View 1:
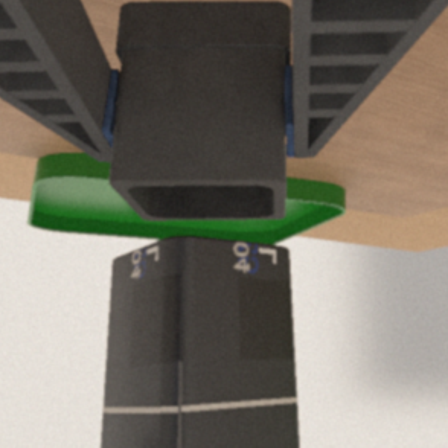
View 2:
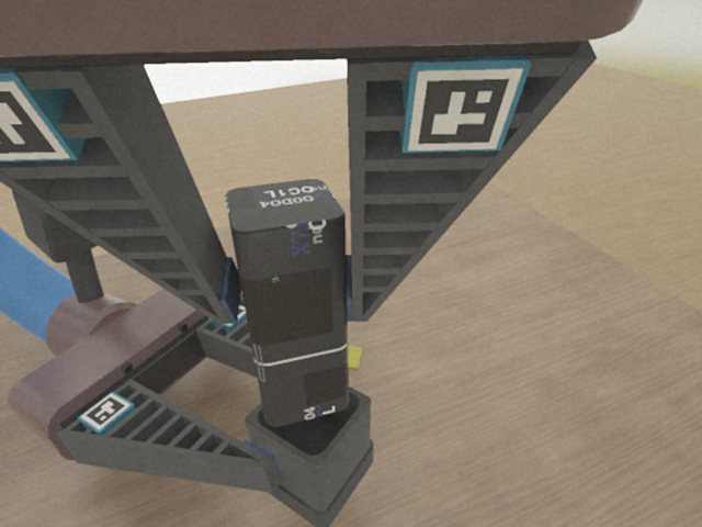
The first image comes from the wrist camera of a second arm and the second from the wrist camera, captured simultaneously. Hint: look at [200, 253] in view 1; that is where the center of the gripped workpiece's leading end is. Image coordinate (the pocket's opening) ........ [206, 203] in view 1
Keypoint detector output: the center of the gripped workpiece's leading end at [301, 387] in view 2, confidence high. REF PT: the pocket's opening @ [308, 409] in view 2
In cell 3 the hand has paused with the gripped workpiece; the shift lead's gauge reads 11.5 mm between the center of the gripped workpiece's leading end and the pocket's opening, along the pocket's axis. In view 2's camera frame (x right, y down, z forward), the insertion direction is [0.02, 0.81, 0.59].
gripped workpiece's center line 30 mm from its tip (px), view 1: [199, 407]
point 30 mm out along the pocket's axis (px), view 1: [200, 345]
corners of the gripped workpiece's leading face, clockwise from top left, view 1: [108, 259], [176, 233], [295, 247], [219, 268]
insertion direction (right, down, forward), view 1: [-0.01, -0.92, 0.39]
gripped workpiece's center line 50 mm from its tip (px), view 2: [289, 275]
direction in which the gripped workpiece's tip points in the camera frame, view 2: [0.02, 0.83, 0.55]
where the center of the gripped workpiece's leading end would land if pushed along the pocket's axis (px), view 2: [303, 407]
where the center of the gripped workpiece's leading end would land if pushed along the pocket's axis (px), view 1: [202, 201]

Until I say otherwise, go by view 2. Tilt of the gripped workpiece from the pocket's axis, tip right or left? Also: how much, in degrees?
left, 1 deg

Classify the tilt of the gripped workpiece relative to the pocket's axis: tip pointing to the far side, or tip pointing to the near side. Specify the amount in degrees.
near side, 2 deg

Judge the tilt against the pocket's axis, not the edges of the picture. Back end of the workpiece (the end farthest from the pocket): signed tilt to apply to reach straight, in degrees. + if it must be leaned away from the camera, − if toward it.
-2°

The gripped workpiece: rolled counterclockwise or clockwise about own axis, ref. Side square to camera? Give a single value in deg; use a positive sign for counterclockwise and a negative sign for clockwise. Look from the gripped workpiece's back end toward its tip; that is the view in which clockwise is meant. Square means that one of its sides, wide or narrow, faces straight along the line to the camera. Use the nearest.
7

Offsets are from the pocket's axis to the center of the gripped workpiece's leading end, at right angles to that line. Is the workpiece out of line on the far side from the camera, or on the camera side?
On the far side from the camera, 1.1 mm.

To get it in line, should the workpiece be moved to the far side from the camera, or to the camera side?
To the camera side, 1.1 mm.

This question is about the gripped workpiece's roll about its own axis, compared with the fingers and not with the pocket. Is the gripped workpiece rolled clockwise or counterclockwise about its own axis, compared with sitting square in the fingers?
counterclockwise
